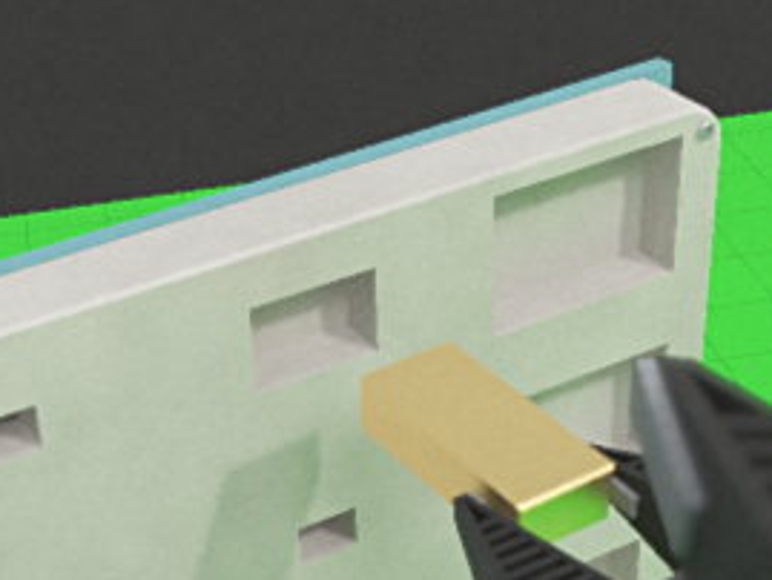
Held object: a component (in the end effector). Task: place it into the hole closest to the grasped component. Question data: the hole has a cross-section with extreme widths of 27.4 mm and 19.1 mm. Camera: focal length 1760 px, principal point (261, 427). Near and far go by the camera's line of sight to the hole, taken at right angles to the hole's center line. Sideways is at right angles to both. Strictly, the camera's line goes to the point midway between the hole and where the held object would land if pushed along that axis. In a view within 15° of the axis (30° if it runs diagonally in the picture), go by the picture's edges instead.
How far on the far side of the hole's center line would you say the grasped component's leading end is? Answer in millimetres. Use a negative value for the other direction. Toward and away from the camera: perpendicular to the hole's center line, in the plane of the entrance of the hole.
0.5
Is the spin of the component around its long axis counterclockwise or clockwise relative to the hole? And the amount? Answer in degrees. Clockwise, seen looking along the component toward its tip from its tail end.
0 degrees
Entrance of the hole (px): (315, 330)
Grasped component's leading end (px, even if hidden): (403, 382)
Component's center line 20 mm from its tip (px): (470, 436)
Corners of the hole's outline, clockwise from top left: (249, 309), (375, 266), (378, 351), (256, 394)
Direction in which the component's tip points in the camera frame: [-0.52, -0.48, 0.71]
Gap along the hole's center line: 27.0 mm
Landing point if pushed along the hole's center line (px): (328, 318)
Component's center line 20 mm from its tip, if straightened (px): (465, 435)
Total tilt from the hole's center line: 3 degrees
